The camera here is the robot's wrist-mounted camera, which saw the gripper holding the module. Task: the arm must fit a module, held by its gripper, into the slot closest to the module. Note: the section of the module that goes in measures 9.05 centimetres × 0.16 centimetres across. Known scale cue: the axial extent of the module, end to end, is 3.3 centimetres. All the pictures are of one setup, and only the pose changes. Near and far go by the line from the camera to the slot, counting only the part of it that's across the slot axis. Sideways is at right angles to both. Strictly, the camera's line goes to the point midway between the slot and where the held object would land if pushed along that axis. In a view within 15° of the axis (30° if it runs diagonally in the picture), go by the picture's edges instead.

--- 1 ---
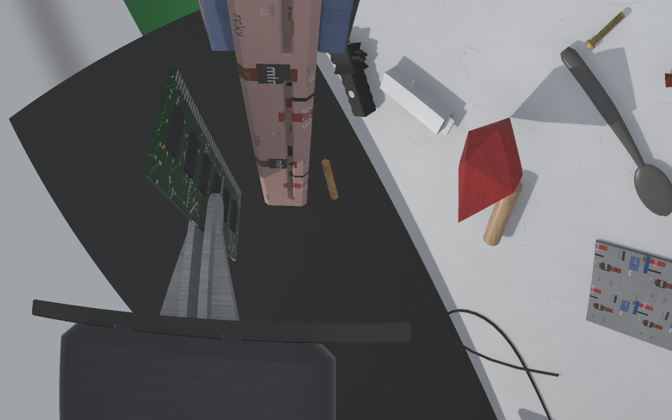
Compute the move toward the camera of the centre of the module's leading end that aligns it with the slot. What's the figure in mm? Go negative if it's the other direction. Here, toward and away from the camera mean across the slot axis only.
-6.3
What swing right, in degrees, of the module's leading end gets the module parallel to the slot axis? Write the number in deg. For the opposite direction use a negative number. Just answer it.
0.0
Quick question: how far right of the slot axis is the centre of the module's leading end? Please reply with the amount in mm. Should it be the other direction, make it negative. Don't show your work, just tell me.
-28.7
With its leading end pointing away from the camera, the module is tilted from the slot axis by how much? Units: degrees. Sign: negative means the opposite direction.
0.0
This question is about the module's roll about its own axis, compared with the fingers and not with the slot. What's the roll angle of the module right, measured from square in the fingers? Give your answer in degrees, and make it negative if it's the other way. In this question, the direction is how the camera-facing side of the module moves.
1.1

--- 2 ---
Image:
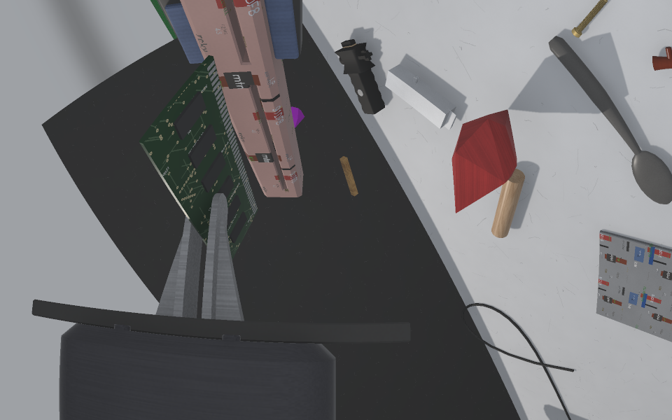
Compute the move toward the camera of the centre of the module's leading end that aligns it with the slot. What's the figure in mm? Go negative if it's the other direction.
-22.5
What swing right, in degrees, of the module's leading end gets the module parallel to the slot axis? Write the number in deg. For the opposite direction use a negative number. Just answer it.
-20.9
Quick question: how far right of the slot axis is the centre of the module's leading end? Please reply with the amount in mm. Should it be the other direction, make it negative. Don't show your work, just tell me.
-13.6
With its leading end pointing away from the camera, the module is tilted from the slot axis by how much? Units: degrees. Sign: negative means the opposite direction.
3.8
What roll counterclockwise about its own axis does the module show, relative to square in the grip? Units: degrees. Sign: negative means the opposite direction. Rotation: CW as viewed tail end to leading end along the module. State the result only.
-1.8

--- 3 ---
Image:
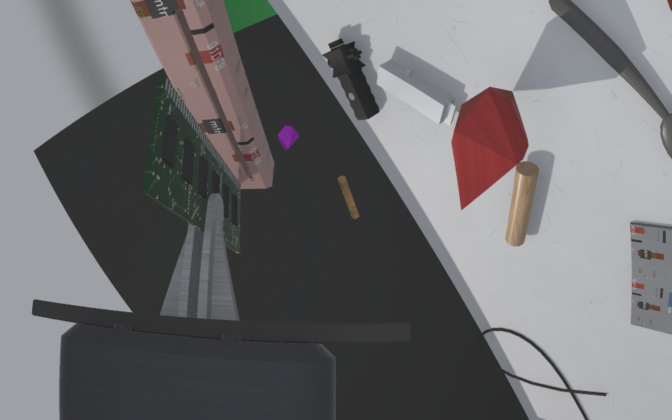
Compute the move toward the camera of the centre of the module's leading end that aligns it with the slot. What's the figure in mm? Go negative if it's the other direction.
7.9
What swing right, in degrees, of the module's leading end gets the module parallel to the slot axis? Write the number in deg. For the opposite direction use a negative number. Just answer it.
7.6
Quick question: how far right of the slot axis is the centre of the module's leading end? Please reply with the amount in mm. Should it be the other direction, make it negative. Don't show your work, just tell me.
-1.0
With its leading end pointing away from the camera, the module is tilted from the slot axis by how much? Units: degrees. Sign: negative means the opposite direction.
-8.9
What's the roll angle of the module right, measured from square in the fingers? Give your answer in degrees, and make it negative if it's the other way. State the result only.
0.3

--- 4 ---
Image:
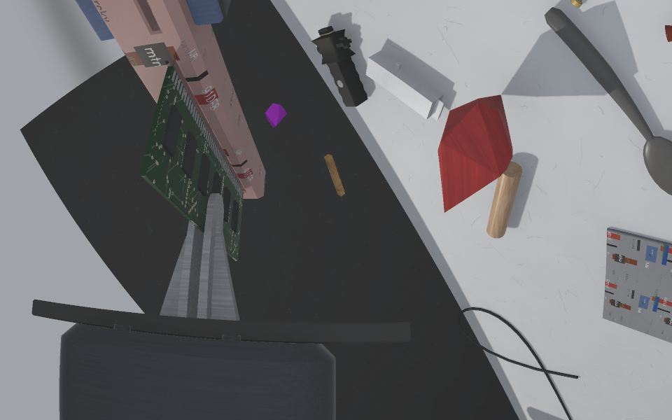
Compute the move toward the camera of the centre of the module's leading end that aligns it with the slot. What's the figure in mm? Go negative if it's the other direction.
0.0
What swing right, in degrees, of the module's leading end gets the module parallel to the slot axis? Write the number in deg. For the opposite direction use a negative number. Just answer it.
0.0
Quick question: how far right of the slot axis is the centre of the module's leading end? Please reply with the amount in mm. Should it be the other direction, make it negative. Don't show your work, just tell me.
0.0
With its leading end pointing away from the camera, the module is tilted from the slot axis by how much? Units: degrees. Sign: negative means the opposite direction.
0.0
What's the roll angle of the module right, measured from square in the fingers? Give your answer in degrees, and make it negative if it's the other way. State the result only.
0.0

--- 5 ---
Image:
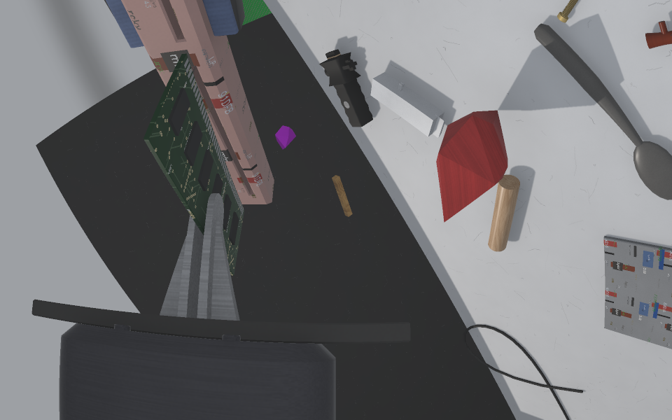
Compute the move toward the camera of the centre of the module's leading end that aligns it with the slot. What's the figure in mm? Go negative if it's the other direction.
-9.6
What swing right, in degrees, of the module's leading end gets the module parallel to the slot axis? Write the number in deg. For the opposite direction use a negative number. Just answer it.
-3.1
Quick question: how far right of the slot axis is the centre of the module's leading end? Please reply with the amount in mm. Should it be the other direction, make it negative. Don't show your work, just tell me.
-3.4
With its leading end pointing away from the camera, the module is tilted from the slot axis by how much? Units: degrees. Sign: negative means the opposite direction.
5.1
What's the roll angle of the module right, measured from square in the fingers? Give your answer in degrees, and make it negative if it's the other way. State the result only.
0.2

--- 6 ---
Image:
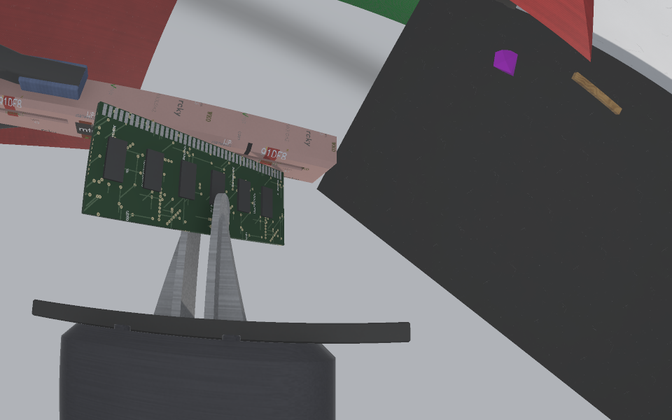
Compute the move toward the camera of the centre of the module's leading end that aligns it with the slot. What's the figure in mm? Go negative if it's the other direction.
-16.2
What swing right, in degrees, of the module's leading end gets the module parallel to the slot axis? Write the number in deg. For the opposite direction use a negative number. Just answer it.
5.0
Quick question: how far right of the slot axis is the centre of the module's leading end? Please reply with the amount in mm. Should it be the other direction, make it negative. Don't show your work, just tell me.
2.9
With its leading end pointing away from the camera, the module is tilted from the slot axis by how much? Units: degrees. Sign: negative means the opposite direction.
-6.7
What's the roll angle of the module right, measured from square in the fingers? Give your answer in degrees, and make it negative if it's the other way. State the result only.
-29.2
